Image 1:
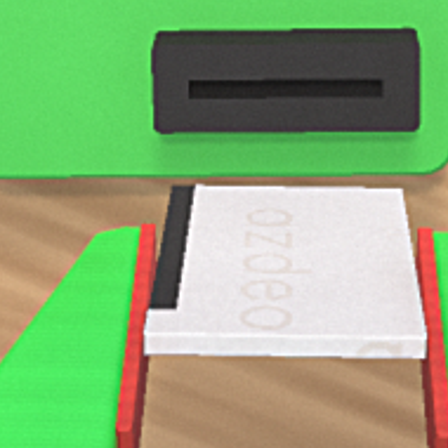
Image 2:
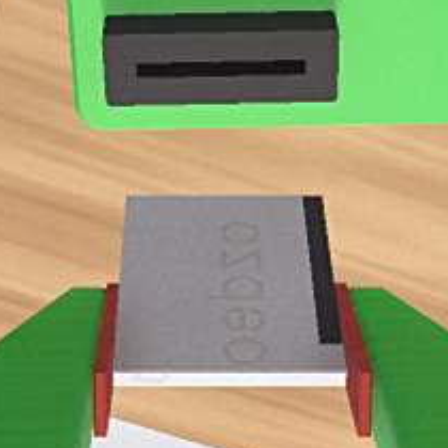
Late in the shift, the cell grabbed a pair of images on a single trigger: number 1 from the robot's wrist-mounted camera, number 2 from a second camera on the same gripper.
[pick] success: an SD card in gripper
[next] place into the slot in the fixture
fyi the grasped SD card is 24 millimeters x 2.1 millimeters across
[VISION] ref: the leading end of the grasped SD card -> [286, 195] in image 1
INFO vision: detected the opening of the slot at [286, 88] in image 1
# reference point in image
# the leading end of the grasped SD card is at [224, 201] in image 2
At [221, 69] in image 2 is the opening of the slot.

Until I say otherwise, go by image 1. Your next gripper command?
It's lined up and straight, so guide it straight in.
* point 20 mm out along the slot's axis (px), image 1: [285, 148]
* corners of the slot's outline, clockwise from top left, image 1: [188, 80], [383, 78], [383, 97], [189, 99]
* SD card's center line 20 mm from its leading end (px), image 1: [285, 282]
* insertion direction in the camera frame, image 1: [0.02, -0.27, 0.96]
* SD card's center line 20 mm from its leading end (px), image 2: [227, 305]
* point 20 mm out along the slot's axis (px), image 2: [223, 144]
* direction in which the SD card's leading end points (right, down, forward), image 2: [0.00, -0.50, 0.87]
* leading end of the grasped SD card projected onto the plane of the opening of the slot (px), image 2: [219, 68]
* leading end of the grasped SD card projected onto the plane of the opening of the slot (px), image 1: [287, 89]
